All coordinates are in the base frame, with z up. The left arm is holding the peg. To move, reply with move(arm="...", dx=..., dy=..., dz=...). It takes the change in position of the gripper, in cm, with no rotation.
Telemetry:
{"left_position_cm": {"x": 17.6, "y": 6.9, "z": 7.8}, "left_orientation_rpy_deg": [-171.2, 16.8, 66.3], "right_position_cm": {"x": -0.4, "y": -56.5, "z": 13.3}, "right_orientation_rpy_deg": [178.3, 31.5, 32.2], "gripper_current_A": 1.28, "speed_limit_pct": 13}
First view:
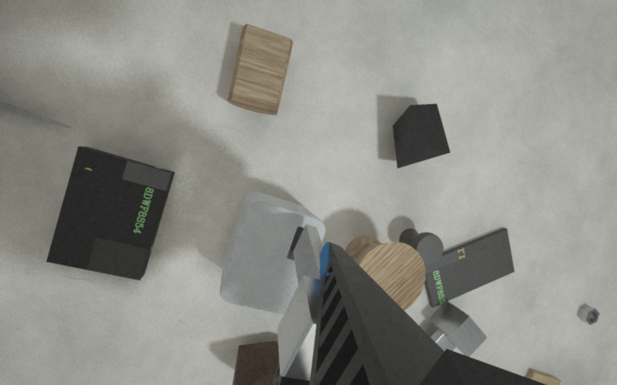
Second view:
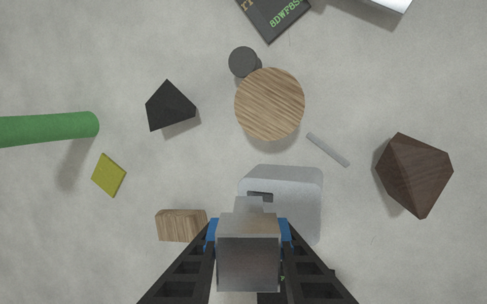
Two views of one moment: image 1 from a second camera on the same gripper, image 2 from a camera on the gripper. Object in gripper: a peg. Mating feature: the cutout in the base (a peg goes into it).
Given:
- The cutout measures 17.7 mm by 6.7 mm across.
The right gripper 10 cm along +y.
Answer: move(arm="right", dx=0.0, dy=10.0, dz=0.0)
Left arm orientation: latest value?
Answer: [-171.2, 16.8, 66.3]
